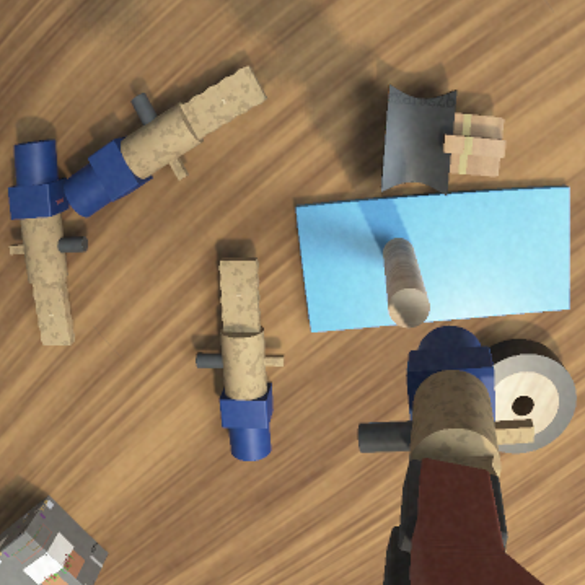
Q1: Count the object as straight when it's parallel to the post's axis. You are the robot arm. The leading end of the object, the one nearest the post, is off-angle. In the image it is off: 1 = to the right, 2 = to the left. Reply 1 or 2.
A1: 1
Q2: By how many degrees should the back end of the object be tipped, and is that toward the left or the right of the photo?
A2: 6°, toward the right.
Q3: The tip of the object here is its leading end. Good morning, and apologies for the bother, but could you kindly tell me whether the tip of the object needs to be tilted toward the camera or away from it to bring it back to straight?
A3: Toward
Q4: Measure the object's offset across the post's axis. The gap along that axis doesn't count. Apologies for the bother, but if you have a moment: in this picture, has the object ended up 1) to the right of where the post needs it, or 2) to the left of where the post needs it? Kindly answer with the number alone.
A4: 1
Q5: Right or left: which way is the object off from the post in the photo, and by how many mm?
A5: Right, 7.0 mm
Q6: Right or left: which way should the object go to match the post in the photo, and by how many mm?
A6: Left, 7.0 mm
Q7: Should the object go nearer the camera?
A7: Yes
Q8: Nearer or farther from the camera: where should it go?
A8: nearer
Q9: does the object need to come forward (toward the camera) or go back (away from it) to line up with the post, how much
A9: forward, 9.8 mm
